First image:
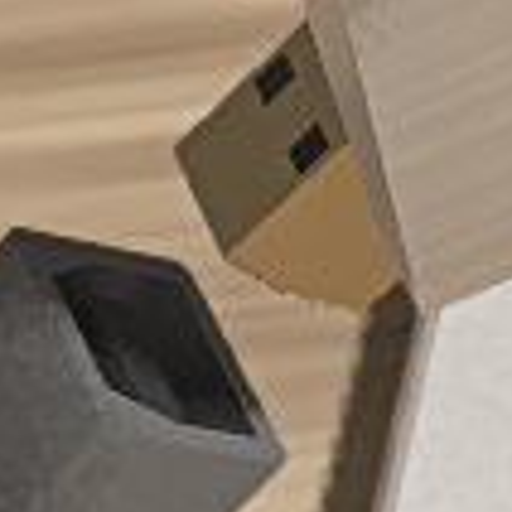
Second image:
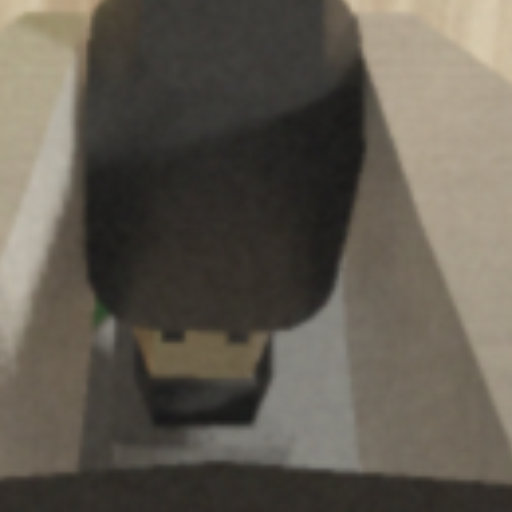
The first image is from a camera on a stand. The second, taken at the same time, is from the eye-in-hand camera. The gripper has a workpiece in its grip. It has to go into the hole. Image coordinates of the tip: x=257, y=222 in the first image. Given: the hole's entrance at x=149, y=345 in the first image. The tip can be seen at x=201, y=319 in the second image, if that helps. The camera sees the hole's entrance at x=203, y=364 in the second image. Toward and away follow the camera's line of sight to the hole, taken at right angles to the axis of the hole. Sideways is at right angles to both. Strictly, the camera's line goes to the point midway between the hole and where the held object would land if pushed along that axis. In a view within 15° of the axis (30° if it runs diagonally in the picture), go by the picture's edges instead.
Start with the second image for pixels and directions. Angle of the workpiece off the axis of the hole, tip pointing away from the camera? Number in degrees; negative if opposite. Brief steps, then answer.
Tip at x=201, y=319
30 mm back along its center line: x=230, y=39
If it were straight, that would be at x=201, y=61
The difference has a component of 22.3 px farther from the camera
At about 18.87 px/mm, that's 22.3 / 18.87 = 1.2 mm
Its rear end leans asin(1.2 / 30) = 2° that way, so its tip points closer to the camera
Answer: -2

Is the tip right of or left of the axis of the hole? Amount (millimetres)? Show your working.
Tip at x=201, y=319, hole at x=203, y=364
Gap along the axis ≈ 7.3 mm
Pushed straight in, it lands at x=201, y=366
Its miss has a component of 2.1 px left
Scale that way ≈ 16.35 px/mm
Offset = 2.1 / 16.35 = 0.1 mm
Answer: 0.1 mm left

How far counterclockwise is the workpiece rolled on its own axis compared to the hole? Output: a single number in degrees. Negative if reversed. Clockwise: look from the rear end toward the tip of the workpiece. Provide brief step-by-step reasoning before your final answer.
Across its tip, its midline runs from x=132, y=318 to x=270, y=321
Matched to the hole, that would run from x=132, y=318 to x=270, y=321
So it's rolled about 0°
Answer: 0
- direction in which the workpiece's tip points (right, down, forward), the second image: [-0.05, 0.60, 0.80]
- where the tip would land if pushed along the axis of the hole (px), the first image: x=145, y=342
